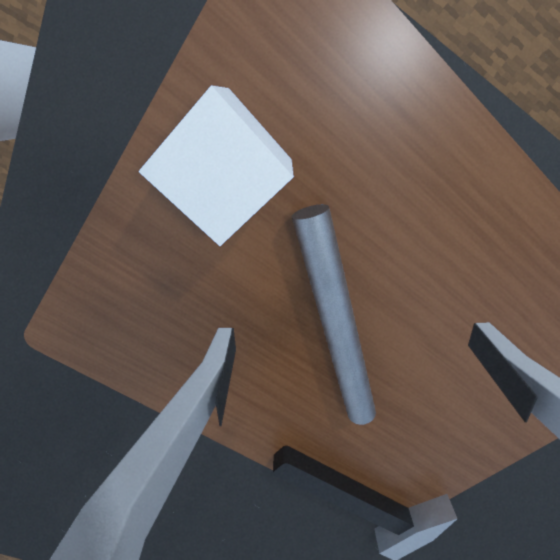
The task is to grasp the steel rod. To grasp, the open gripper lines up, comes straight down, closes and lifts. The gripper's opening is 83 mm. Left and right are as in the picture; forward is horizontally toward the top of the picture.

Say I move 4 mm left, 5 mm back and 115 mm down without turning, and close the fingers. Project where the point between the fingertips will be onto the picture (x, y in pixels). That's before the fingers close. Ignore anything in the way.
(314, 235)

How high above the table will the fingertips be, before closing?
21 mm

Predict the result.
It slips out of the fingers as they lift.
